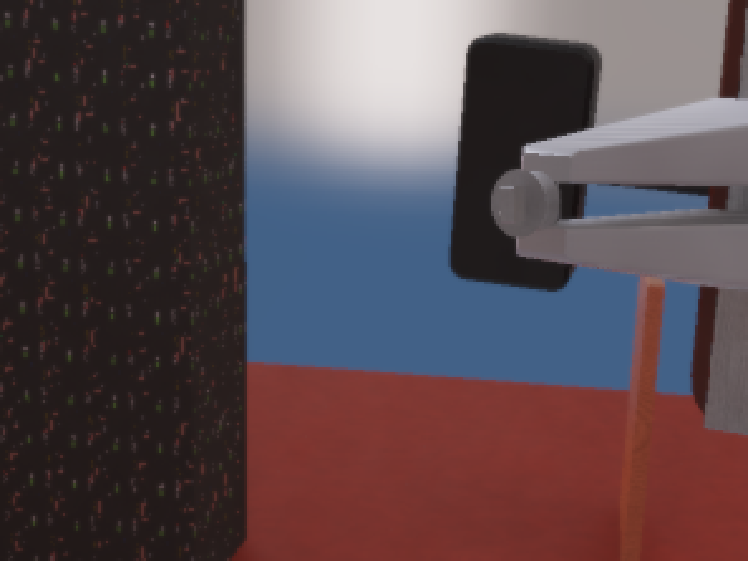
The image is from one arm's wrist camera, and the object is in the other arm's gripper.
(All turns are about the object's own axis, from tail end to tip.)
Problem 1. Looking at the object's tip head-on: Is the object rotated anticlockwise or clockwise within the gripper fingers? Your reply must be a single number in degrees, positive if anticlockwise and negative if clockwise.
6
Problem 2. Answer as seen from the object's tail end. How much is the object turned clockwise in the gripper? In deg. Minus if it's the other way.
6
